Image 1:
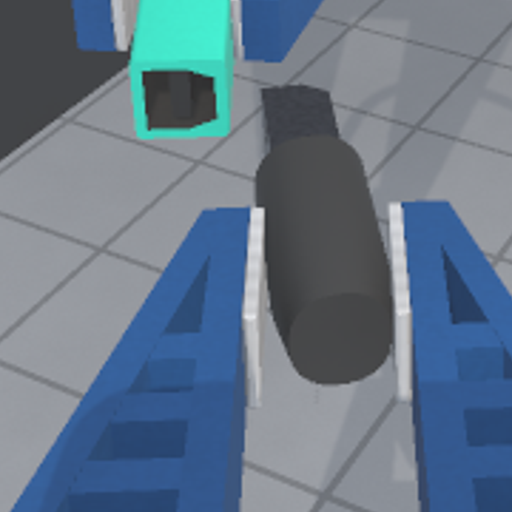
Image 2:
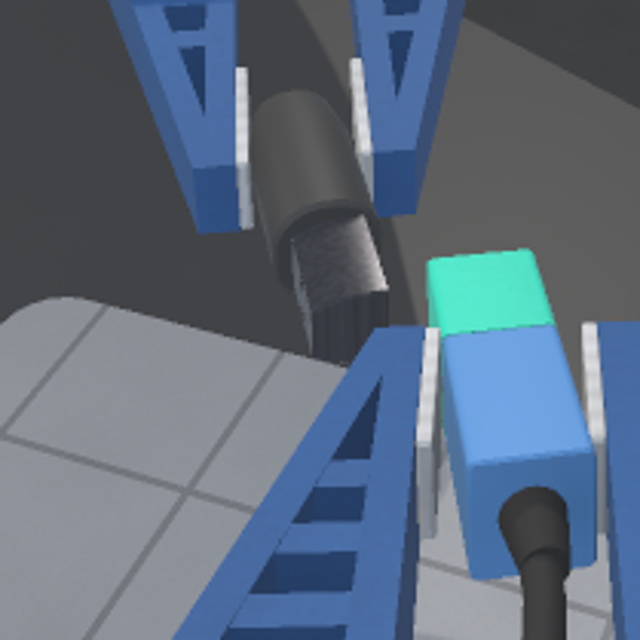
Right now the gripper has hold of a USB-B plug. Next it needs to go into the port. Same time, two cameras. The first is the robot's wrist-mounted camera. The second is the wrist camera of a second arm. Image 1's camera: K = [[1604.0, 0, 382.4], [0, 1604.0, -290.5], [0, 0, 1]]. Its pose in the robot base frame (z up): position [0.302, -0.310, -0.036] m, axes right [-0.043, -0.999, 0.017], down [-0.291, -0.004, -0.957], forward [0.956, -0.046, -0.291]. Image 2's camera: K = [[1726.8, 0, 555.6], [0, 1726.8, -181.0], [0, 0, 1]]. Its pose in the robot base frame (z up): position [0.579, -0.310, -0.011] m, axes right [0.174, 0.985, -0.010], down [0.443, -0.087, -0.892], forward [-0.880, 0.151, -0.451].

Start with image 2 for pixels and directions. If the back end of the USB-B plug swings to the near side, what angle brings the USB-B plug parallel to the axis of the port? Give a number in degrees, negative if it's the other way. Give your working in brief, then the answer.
Leading end at (351, 331)
30 mm back along its center line: (299, 151)
If it were straight, that would be at (336, 185)
The difference has a component of 42.1 px to the near side
At about 8.27 px/mm, that's 42.1 / 8.27 = 5.1 mm
Its back end leans asin(5.1 / 30) = 10° that way, so its leading end points to the far side
Answer: -10
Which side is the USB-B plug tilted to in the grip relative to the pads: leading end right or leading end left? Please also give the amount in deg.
right, 7°
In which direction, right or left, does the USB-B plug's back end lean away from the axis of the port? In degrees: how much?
left, 6°
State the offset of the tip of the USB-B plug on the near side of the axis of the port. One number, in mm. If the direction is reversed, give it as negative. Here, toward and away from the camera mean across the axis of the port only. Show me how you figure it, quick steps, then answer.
Image 2: leading end at (351, 331), port at (481, 305)
Image 1: leading end at (295, 116), port at (180, 99)
Let g be the gap along the axis, d the offset away from image 2's camera, and s the offset to the right in image 2
s ≈ -12.4 mm
In image 2 it looks 0.9 mm out along the axis: 0.52 g - 0.85 d - 0.06 s = 0.9
In image 1 it looks 0.7 mm out along the axis: 0.67 g + 0.74 d + 0.02 s = 0.7
Solving: g = 1.0 mm, d = 0.4 mm
Answer: -0.4
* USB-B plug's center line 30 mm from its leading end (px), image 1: (333, 303)
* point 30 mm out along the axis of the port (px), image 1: (156, 327)
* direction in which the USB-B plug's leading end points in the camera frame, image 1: [-0.16, -0.32, 0.93]
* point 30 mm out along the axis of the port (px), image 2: (447, 163)
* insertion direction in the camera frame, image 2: [0.17, 0.26, -0.95]
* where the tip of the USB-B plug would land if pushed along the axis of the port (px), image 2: (351, 336)
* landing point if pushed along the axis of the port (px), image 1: (295, 109)
